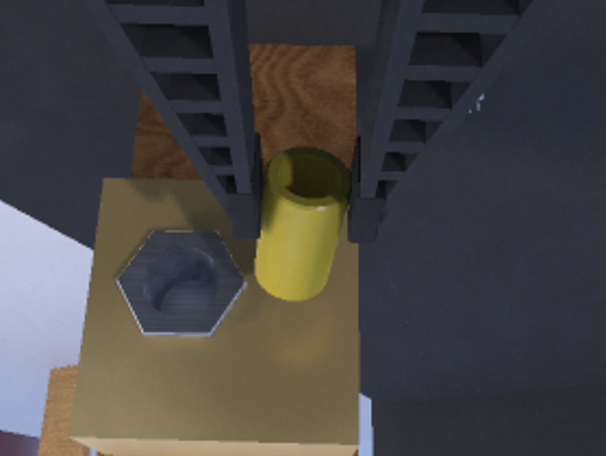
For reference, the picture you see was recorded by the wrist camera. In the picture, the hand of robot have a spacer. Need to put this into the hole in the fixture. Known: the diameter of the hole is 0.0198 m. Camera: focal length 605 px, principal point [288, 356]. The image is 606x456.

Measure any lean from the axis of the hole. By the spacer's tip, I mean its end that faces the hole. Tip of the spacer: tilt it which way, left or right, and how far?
10° to the right
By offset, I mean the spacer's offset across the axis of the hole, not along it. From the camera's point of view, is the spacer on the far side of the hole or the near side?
The near side
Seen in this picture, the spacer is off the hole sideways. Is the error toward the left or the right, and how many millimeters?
Toward the right, 26.9 mm
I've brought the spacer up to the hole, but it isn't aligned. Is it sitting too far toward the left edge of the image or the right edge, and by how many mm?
The right edge, 26.9 mm
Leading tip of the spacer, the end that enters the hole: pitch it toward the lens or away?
Away
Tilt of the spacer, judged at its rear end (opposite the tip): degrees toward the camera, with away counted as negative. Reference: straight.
-11°
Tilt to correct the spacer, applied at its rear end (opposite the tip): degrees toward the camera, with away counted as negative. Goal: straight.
11°
